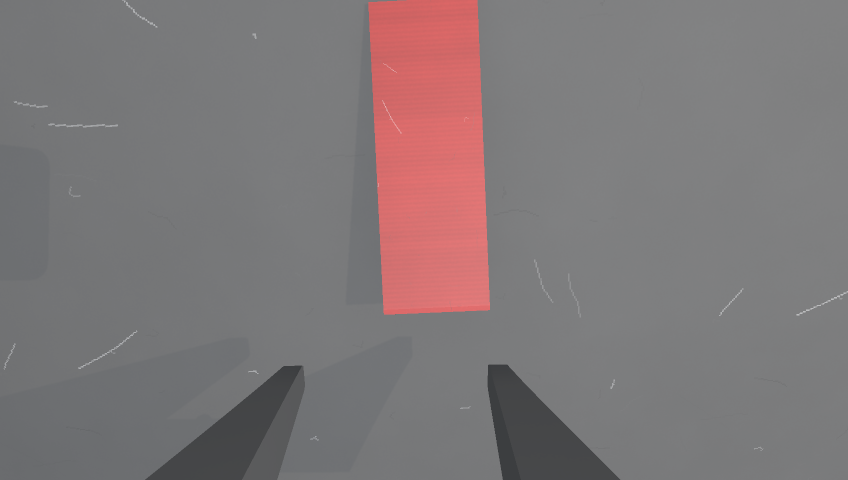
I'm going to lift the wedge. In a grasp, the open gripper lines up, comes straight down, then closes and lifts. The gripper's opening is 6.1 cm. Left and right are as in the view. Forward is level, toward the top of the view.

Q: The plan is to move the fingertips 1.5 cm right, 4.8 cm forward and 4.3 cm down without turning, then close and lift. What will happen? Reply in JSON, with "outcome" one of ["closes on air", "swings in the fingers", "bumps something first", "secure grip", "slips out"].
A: {"outcome": "secure grip"}
